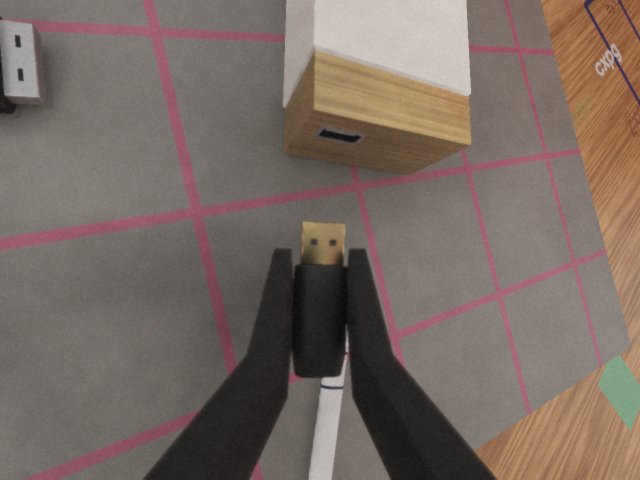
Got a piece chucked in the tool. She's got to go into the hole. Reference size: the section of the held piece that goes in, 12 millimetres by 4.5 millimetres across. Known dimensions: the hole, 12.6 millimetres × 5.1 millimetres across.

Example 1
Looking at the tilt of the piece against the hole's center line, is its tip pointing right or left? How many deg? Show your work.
Tip at (322, 222)
30 mm back along its center line: (319, 330)
If it were straight, that would be at (321, 331)
The difference has a component of 2.4 px left
At about 3.63 px/mm, that's 2.4 / 3.63 = 0.7 mm
Its rear end leans asin(0.7 / 30) = 1° that way, so its tip points right
=> right, 1 deg

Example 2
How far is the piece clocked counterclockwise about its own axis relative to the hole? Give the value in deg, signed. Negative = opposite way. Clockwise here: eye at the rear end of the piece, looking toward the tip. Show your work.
Across its tip, its midline runs from (301, 221) to (343, 224)
Matched to the hole, that would run from (302, 221) to (341, 224)
So it's rolled about 11° counterclockwise
=> +11

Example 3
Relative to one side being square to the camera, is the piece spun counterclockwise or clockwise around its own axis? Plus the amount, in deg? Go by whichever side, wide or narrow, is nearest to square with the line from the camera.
clockwise, 10 deg

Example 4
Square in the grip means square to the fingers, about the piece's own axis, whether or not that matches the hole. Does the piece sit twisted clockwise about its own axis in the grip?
yes

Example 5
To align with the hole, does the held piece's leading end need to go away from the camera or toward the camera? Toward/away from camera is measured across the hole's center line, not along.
away

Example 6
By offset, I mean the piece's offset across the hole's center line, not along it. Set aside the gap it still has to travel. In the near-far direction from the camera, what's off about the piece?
It's too near the camera.

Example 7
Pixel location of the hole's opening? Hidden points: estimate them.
(339, 136)

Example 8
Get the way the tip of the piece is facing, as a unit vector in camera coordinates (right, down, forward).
[0.03, -1.00, 0.08]

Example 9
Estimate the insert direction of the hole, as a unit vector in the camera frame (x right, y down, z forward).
[0.01, -0.99, 0.13]

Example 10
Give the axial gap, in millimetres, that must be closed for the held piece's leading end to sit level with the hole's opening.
27.5 mm

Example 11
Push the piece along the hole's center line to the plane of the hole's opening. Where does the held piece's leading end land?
(324, 131)
